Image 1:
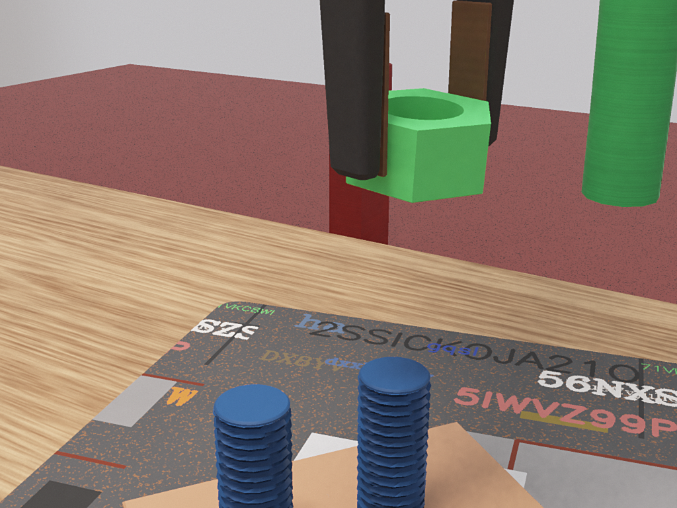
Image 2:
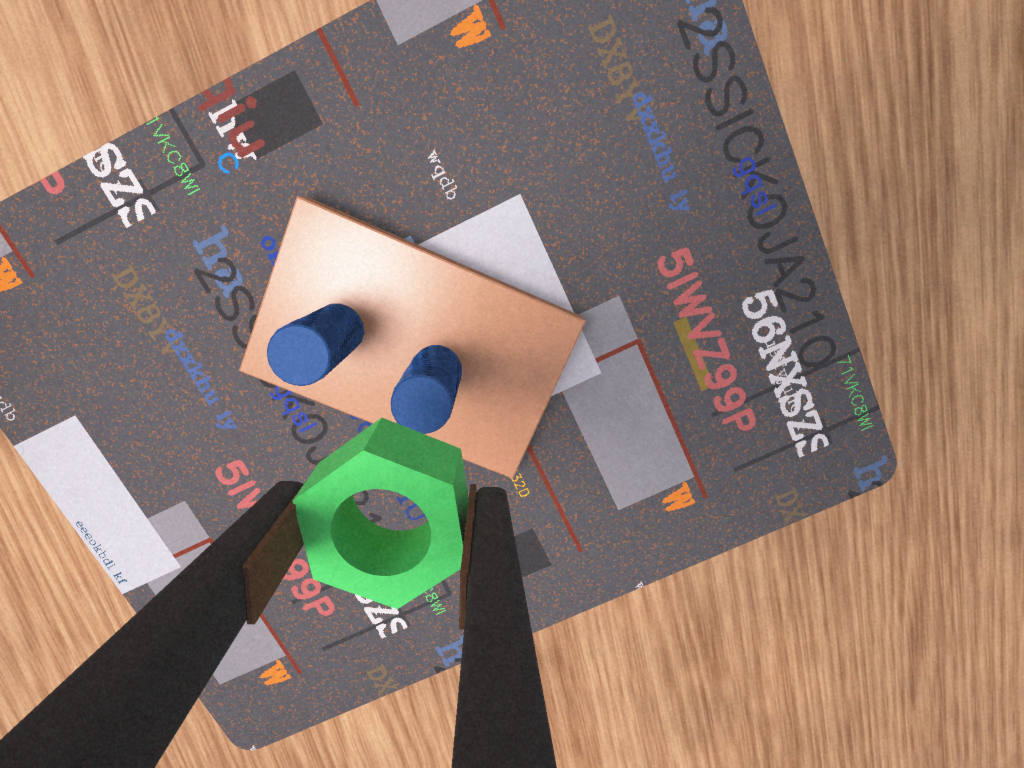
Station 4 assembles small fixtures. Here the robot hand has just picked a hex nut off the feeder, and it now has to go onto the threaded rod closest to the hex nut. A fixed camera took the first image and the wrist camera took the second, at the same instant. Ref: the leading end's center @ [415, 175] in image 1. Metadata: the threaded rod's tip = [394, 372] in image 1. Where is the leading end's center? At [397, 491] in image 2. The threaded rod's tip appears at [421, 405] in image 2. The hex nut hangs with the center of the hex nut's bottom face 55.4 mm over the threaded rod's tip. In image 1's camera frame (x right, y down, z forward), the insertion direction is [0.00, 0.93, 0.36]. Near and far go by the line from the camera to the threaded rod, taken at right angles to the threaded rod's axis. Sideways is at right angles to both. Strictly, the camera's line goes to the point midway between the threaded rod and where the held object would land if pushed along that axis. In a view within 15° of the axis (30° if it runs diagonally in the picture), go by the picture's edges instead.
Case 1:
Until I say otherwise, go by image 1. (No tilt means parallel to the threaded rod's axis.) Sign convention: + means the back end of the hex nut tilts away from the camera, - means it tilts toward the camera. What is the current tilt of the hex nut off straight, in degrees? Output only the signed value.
-4

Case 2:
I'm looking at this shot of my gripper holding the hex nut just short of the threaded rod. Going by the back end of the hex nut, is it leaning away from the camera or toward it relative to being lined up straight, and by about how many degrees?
Toward the camera, 4°

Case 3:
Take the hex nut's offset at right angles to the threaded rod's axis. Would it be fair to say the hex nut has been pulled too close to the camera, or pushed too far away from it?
pulled

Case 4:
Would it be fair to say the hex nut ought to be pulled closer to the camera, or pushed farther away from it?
pushed

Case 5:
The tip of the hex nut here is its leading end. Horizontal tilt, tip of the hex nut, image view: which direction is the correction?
Right

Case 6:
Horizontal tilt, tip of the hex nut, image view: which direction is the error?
Left

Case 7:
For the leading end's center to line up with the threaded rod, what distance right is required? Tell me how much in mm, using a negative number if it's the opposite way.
-4

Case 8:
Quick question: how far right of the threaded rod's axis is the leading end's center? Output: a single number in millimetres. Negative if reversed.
4
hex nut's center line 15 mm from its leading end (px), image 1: [420, 115]
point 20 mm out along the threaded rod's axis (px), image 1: [396, 304]
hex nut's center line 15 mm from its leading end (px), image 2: [383, 528]
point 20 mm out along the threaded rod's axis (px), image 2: [412, 426]
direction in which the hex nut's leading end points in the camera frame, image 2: [0.02, -0.33, 0.94]
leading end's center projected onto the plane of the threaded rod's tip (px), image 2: [425, 416]
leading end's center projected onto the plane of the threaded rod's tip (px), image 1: [408, 375]

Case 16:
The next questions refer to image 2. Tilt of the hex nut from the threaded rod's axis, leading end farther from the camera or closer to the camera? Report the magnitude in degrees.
closer, 5 deg

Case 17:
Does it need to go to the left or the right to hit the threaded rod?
left
